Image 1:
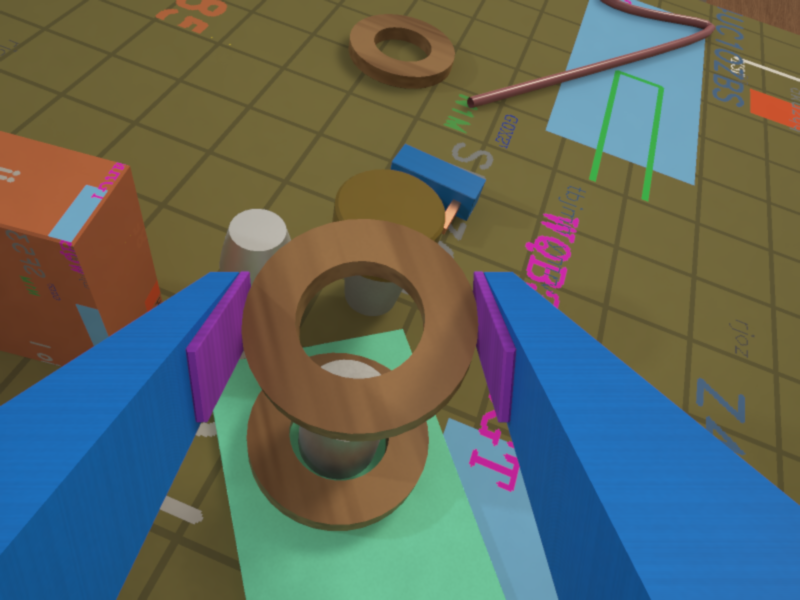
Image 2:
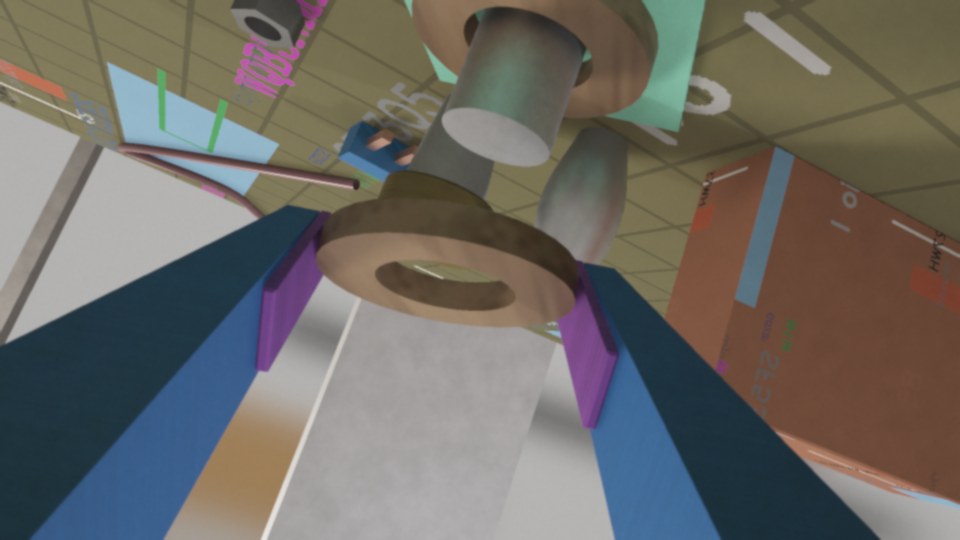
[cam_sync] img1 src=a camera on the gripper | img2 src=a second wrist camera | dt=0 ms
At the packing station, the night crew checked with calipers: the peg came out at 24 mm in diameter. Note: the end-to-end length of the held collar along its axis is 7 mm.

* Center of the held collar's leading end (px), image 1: [361, 329]
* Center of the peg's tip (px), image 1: [347, 398]
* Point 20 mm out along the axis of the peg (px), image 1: [356, 361]
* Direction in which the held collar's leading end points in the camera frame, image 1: [0.00, 0.45, 0.89]
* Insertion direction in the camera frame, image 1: [-0.17, 0.57, 0.80]
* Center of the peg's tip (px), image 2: [495, 139]
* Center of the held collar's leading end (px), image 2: [450, 256]
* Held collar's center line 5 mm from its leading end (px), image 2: [446, 278]
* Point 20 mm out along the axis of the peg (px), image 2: [463, 224]
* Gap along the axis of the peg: 26.1 mm
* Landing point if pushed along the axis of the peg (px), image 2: [491, 147]
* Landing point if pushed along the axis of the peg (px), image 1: [349, 380]
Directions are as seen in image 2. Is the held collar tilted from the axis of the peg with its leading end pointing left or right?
Left
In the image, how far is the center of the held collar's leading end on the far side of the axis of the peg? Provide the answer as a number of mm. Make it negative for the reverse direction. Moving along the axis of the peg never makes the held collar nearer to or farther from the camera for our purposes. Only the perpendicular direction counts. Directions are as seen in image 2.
5.4
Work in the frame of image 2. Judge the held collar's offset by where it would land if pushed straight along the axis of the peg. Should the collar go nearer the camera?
Yes
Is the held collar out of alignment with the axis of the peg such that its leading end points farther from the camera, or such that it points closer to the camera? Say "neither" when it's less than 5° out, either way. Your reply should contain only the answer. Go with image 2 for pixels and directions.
Farther
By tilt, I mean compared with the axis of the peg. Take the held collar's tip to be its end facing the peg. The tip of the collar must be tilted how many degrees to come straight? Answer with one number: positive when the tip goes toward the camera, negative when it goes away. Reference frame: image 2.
+9°
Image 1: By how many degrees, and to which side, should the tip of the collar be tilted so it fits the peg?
8° to the left
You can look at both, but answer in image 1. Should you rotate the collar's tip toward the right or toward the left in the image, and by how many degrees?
Toward the left, 8°
